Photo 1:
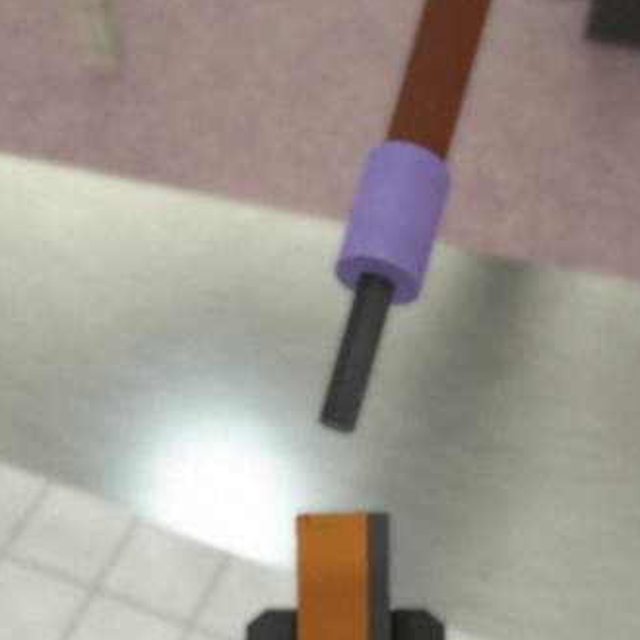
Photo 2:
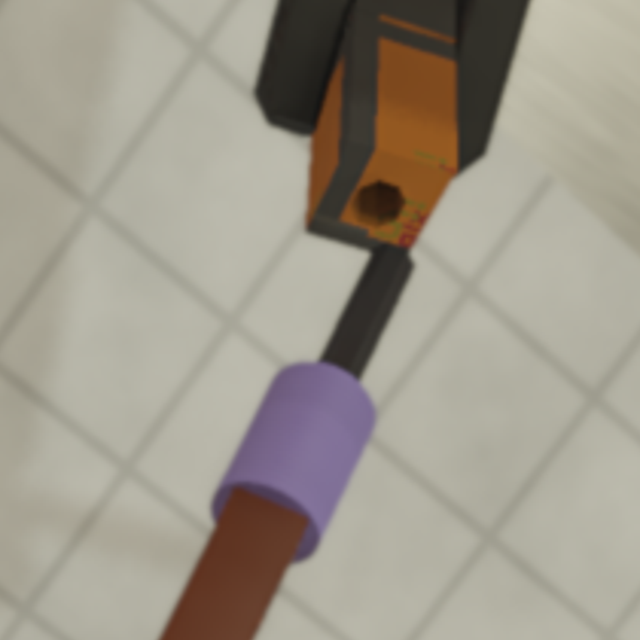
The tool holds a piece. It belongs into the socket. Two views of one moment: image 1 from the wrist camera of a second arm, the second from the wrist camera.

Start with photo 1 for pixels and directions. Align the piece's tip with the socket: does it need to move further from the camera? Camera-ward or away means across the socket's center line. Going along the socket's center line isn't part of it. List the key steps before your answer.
Photo 1: tip at [336, 426], socket at [343, 513]
Photo 2: tip at [392, 261], socket at [378, 204]
Let g be the gap along the axis, d the offset away from photo 1's camera, and s the offset to the right in photo 1
s ≈ -0.6 mm
In photo 1 it looks 7.9 mm out along the axis: 1.0 g + 0.03 d = 7.9
In photo 2 it looks 3.9 mm out along the axis: 0.63 g + 0.72 d - 0.29 s = 3.9
Solving: g = 8.0 mm, d = -1.8 mm
Answer: yes
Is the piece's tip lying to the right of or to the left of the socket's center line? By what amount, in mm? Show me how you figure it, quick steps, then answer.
Tip at [336, 426], socket at [343, 513]
Gap along the axis ≈ 7.9 mm
Pushed straight in, it lands at [337, 514]
Its miss has a component of 5.9 px to the left
Scale that way ≈ 10.6 px/mm
Offset = 5.9 / 10.6 = 0.6 mm
Answer: 0.6 mm left
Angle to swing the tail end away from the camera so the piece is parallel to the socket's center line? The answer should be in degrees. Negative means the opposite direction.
-11
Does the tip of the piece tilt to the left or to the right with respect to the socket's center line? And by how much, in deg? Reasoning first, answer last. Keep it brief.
Tip at [336, 426]
30 mm back along its center line: [424, 115]
If it were straight, that would be at [330, 63]
The difference has a component of 96.8 px to the right
At about 11.26 px/mm, that's 96.8 / 11.26 = 8.6 mm
Its tail end leans asin(8.6 / 30) = 17° that way, so its tip points to the left
Answer: 17° left
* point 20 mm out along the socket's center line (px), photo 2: [371, 400]
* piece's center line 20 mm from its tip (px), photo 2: [288, 475]
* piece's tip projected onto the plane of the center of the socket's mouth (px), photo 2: [394, 186]
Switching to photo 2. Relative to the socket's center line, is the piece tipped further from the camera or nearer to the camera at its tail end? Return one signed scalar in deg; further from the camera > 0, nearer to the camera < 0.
+4
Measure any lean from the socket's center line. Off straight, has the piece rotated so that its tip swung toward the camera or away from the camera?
Toward the camera
